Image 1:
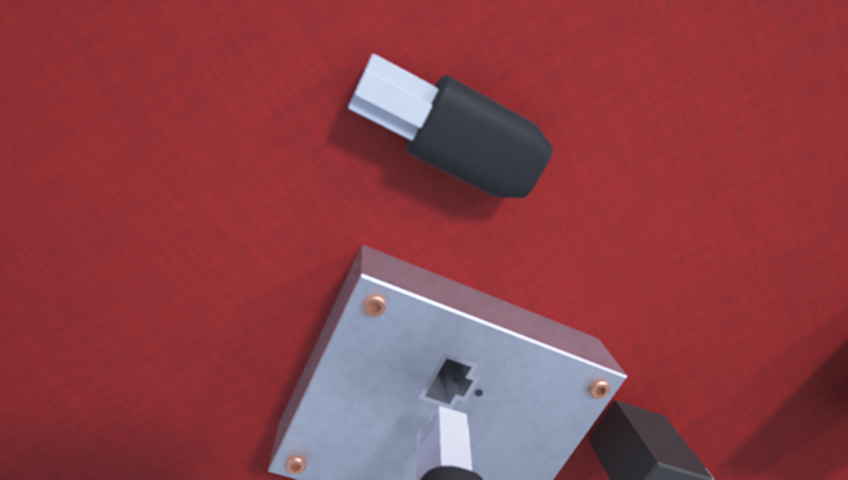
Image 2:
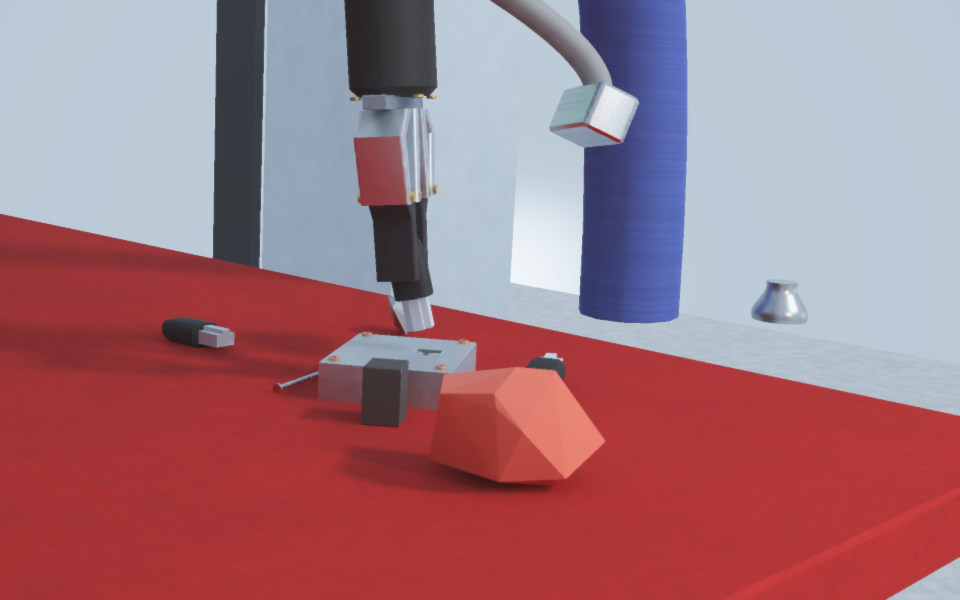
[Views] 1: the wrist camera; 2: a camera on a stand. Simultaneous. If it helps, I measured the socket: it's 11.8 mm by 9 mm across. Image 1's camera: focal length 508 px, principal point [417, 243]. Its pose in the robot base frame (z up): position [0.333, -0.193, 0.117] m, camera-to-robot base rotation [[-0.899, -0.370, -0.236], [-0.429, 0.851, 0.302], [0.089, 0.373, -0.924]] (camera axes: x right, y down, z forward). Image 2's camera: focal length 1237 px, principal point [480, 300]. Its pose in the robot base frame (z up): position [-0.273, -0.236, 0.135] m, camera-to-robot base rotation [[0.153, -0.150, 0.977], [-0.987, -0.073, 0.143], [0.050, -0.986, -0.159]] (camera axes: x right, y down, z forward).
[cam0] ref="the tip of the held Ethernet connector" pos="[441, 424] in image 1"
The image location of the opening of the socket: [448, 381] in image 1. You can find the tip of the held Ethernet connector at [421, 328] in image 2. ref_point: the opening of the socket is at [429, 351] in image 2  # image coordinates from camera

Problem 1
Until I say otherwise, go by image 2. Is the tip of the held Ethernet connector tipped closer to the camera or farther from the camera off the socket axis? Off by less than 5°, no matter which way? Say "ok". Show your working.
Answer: If it were straight, the held Ethernet connector would be seen about 79° from end-on
It's seen about 82° from end-on
Its back end leans 82 - 79 = 3° farther from the camera, so its tip points closer to the camera
=> ok

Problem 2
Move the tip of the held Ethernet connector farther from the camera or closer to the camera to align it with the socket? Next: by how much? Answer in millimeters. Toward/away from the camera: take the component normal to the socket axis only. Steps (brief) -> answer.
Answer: Image 2: tip at [421, 328], socket at [429, 351]
Image 1: tip at [441, 424], socket at [448, 381]
Let g be the gap along the axis, d the offset away from image 2's camera, and s the offset to the right in image 2
s ≈ -4.1 mm
In image 2 it looks 10.4 mm out along the axis: 0.98 g + 0.2 d = 10.4
In image 1 it looks -3.6 mm across the axis (right is positive): -0.89 d + 0.45 s = -3.6
Solving: g = 10.2 mm, d = 2.0 mm
=> closer, 2.0 mm

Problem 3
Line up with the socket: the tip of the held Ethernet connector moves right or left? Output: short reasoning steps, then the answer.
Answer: Tip at [421, 328], socket at [429, 351]
Gap along the axis ≈ 10.2 mm
Pushed straight in, it lands at [420, 349]
Its miss has a component of 8.8 px left
Scale that way ≈ 2.13 px/mm
Offset = 8.8 / 2.13 = 4.1 mm
=> right

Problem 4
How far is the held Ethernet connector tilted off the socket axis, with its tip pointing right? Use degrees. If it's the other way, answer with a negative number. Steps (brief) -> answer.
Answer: Tip at [421, 328]
20 mm back along its center line: [412, 287]
If it were straight, that would be at [423, 286]
The difference has a component of 10.6 px left
At about 2.15 px/mm, that's 10.6 / 2.15 = 4.9 mm
Its back end leans asin(4.9 / 20) = 14° that way, so its tip points right
=> 14
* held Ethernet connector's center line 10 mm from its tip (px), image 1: [442, 466]
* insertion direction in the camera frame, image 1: [-0.09, -0.37, 0.92]
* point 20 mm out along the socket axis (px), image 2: [430, 309]
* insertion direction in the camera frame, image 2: [-0.05, 0.99, 0.16]
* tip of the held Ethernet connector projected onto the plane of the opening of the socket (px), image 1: [435, 394]

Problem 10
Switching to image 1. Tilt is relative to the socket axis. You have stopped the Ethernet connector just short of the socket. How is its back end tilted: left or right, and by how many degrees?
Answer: Left, 8°

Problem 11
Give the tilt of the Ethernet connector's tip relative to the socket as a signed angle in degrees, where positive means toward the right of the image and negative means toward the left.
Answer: +8°
